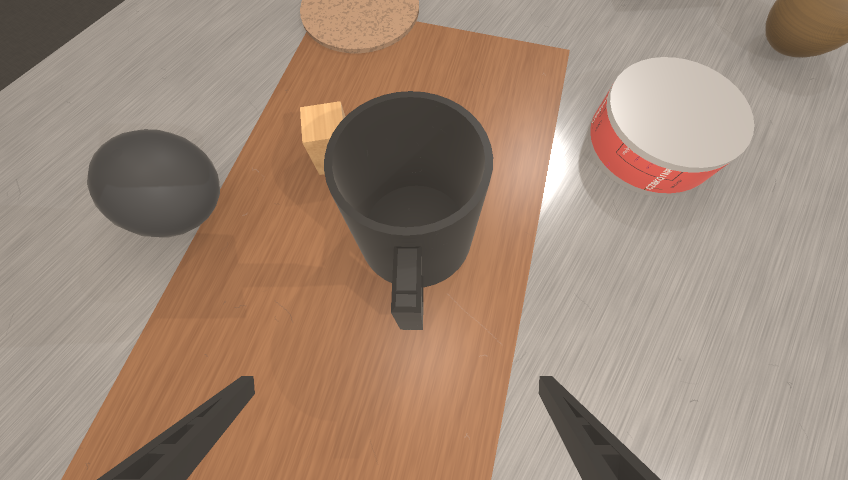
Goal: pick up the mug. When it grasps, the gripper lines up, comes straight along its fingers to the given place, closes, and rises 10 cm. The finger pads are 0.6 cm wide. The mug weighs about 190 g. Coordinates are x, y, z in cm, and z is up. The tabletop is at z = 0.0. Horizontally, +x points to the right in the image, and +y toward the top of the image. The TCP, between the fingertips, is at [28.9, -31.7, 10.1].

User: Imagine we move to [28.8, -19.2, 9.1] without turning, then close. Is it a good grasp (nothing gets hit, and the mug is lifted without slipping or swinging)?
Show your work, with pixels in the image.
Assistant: Open fingertips: [310, 84] and [498, 81]
Their height above the table: 9.1 cm
Way in: clear.
Between the pads: nothing. They close 0.6 cm short of it.
Answer: No.

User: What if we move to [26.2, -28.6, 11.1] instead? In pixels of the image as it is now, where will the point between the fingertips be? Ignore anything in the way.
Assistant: [306, 275]

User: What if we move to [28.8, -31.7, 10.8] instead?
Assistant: [390, 385]

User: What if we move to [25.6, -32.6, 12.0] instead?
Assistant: [250, 425]

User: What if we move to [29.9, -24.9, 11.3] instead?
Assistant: [430, 166]

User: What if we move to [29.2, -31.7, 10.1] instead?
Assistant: [405, 384]

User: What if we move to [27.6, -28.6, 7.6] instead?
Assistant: [372, 298]

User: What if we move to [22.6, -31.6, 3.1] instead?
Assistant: [276, 381]
